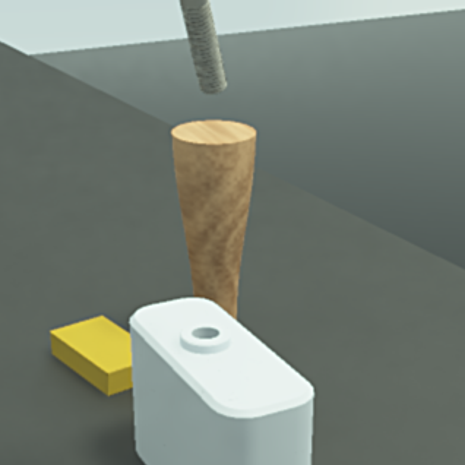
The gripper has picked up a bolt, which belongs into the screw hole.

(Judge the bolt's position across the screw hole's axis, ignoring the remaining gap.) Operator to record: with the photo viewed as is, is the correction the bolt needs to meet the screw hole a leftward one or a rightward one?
Leftward
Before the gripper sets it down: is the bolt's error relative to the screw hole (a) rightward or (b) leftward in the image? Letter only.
a
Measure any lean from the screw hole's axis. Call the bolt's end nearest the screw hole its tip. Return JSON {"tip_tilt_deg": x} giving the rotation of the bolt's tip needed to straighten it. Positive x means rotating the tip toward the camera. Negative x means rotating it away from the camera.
{"tip_tilt_deg": 27}
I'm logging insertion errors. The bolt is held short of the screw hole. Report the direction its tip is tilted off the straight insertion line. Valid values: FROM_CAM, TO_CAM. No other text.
FROM_CAM
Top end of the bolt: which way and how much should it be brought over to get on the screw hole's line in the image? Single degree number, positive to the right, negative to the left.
9°
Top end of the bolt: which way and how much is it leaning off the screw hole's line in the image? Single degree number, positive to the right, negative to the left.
-9°
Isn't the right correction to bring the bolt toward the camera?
Yes
